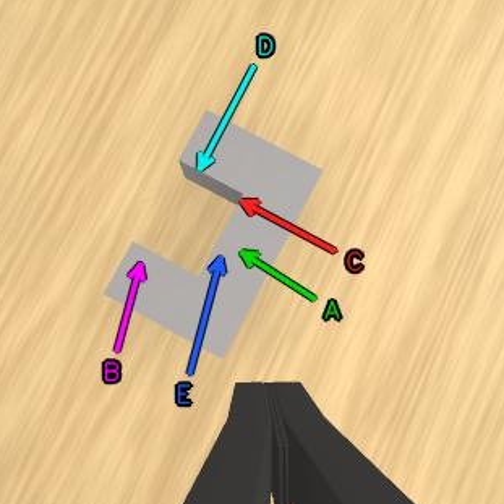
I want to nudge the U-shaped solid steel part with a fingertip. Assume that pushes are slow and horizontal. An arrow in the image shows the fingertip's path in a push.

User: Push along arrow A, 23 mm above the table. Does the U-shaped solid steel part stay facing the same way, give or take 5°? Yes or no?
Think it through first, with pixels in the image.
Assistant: The push goes from [313, 298] to [242, 253].
In the image, it goes mostly left.
The center of mass is at [223, 240].
The push's line passes through the center of mass.
Pushing left, through the center of mass, slides it with almost no turn.
Answer: Yes
